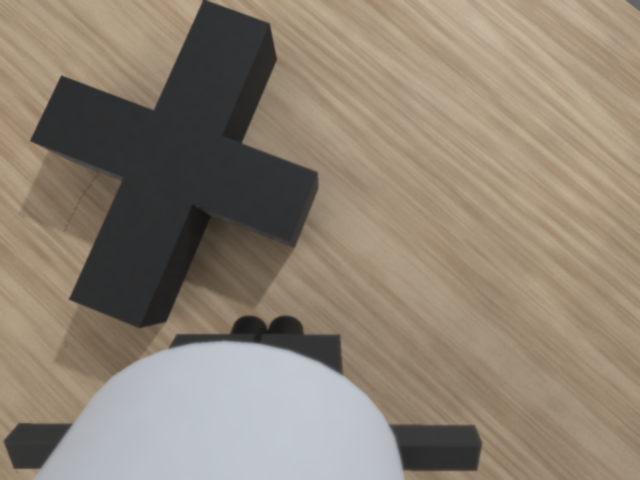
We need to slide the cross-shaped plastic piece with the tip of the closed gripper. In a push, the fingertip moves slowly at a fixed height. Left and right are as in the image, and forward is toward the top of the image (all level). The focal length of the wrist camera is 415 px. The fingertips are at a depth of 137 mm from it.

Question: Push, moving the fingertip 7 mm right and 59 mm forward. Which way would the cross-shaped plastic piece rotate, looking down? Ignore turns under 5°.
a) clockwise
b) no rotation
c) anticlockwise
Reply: c

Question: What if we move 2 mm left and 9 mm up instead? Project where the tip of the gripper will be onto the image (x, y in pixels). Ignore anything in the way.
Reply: [258, 336]
